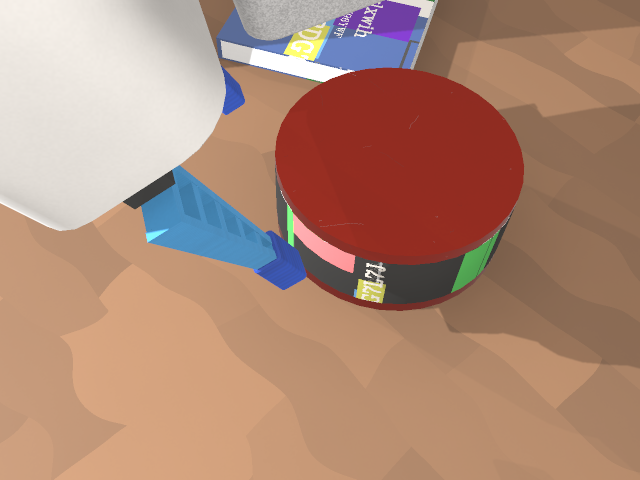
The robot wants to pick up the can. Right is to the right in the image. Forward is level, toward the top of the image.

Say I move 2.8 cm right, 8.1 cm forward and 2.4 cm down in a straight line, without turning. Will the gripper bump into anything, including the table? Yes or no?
Yes
